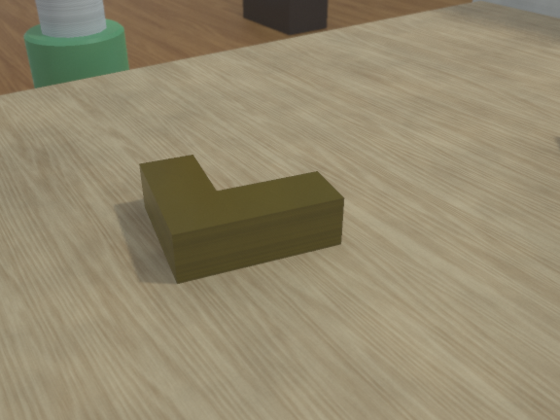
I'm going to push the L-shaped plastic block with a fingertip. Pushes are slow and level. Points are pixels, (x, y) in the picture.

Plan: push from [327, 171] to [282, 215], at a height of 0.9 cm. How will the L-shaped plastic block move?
It slides, and turns clockwise by about 15° (seen from above).
